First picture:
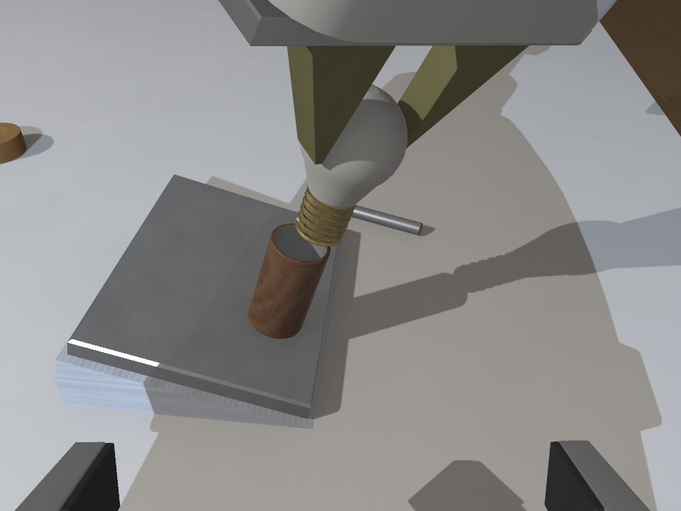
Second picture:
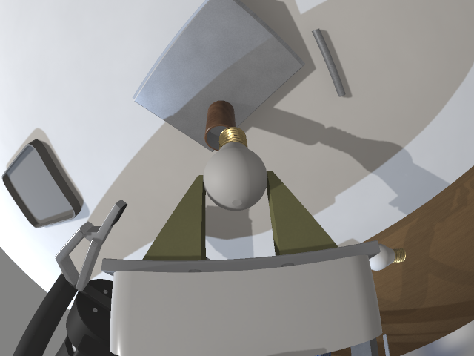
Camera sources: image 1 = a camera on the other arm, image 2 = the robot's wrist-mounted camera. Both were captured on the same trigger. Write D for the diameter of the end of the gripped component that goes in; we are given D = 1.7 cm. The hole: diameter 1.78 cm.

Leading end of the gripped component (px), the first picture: (318,230)
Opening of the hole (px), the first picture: (301,242)
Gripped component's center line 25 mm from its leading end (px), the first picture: (341,169)
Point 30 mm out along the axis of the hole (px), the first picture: (326,166)
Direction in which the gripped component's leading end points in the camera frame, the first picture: [-0.30, 0.73, 0.62]
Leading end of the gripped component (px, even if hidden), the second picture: (232,137)
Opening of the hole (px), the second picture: (220,138)
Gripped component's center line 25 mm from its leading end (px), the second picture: (234,163)
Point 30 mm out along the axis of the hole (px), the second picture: (220,169)
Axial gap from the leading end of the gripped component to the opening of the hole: 2.0 mm
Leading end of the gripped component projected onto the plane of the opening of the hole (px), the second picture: (232,136)
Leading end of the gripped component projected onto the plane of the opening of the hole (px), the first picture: (317,235)
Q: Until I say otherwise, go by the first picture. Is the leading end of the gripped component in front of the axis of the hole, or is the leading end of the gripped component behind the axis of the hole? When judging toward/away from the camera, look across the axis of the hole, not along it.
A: Behind
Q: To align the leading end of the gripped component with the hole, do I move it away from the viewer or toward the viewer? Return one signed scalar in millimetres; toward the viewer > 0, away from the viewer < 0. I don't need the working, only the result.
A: 6.4
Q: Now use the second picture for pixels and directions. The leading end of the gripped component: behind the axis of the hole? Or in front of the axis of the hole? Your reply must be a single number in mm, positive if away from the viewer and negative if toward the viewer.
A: -1.5
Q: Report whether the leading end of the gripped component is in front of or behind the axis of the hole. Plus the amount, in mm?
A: In front, 1.5 mm
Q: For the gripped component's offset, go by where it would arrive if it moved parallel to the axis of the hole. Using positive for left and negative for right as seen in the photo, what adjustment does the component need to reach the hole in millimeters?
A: +7.6 mm
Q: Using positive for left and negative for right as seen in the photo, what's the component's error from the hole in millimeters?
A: -7.6 mm
